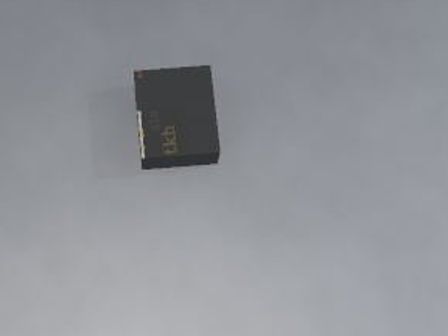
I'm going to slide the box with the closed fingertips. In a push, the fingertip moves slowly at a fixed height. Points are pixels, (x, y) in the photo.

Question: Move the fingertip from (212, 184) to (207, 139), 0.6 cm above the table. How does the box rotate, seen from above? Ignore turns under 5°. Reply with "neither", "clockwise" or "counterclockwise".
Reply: counterclockwise
